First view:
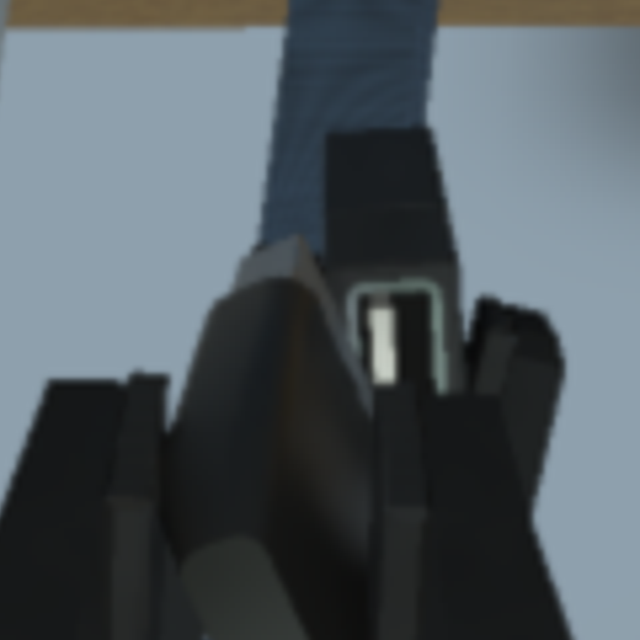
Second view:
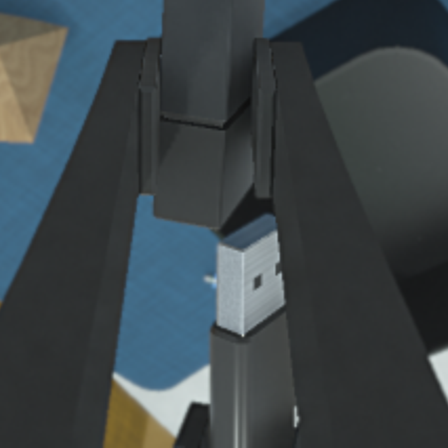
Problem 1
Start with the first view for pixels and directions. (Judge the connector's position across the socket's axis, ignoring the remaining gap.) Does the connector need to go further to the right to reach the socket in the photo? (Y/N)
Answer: Y
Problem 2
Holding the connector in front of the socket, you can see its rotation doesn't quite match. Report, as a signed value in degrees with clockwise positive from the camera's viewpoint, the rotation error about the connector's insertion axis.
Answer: -20 degrees
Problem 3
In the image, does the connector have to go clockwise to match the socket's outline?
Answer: Yes.
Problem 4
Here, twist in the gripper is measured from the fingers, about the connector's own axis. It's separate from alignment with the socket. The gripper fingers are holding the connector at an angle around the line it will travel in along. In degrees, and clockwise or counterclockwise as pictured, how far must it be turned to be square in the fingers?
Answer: 26 degrees, clockwise
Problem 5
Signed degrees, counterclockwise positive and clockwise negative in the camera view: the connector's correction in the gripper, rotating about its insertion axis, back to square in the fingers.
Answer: -26°
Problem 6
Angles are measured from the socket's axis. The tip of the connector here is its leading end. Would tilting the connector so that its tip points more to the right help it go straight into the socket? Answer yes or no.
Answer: no
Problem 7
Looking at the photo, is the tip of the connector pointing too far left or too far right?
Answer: It's pointing too far right.
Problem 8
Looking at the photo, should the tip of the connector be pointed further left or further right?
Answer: It should be pointed further left.
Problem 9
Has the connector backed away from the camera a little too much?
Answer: No
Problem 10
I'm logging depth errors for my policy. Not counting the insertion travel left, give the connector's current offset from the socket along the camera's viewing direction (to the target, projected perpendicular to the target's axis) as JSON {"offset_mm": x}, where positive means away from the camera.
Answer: {"offset_mm": -5.9}
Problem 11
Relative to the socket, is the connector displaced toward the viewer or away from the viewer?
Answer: Toward the viewer
